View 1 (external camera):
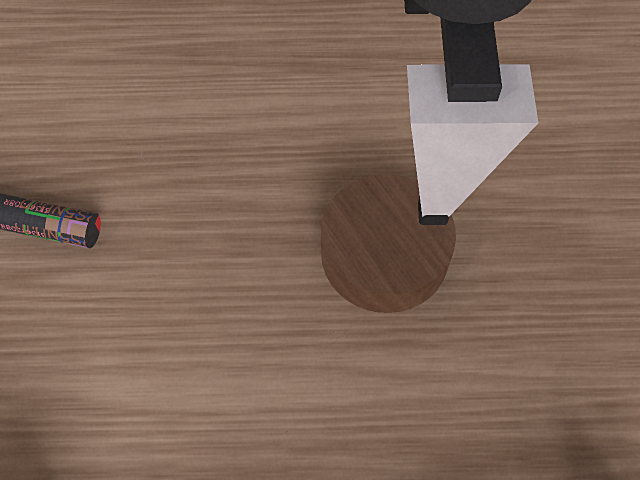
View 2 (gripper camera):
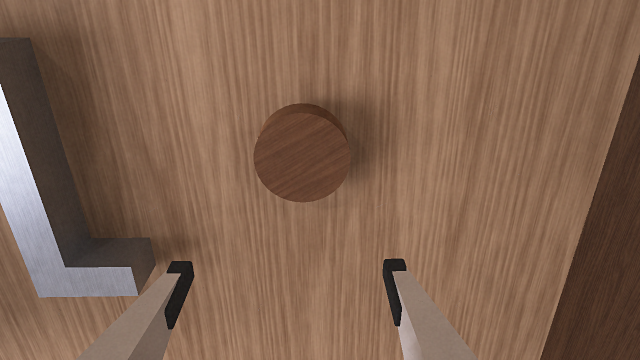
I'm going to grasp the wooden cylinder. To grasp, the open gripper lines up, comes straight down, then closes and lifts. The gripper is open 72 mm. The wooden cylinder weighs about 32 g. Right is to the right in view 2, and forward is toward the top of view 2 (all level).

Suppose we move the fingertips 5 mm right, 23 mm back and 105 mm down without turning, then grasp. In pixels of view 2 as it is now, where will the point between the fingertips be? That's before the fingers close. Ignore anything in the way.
(307, 193)

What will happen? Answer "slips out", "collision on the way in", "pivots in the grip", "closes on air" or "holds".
slips out

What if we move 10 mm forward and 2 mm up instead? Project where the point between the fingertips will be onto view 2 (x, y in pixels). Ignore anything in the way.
(287, 249)

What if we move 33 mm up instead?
(282, 336)

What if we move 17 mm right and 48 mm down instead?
(327, 205)

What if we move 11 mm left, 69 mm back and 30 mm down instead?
(274, 336)
